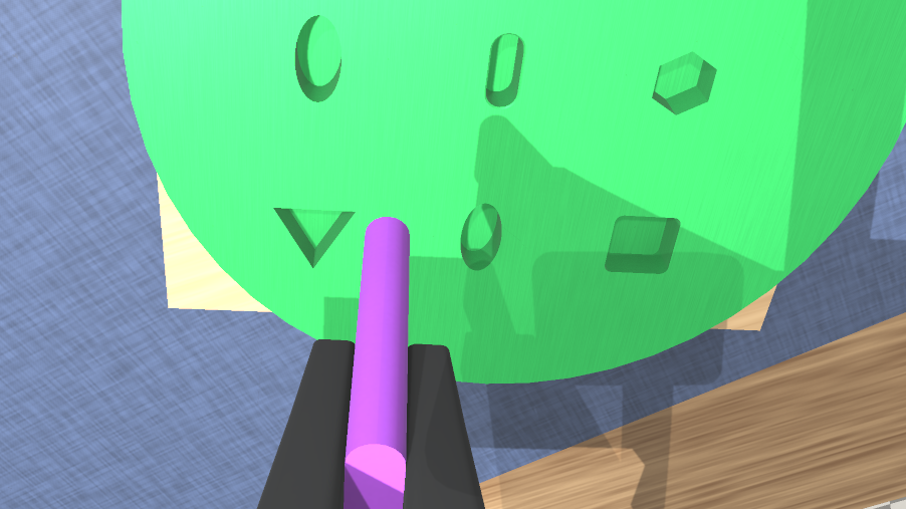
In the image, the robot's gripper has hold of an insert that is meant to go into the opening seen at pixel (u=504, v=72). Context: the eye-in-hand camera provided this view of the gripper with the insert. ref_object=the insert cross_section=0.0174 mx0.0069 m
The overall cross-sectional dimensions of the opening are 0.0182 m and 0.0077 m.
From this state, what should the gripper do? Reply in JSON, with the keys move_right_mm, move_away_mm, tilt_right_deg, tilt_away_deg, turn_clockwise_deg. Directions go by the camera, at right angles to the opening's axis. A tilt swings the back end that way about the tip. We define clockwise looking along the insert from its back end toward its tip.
{"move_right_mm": 28.6, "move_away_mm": 9.7, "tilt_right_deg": 3, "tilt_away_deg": -1, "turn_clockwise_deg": 1}

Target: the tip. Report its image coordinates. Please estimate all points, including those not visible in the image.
(385, 263)

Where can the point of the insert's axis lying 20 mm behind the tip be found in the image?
(381, 345)

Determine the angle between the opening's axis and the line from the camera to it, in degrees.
23

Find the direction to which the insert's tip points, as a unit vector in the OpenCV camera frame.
[-0.01, -0.59, 0.81]

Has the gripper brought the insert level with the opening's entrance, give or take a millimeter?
No

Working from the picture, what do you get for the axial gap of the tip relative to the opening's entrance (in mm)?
87.4

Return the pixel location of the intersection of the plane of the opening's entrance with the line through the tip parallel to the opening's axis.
(378, 57)
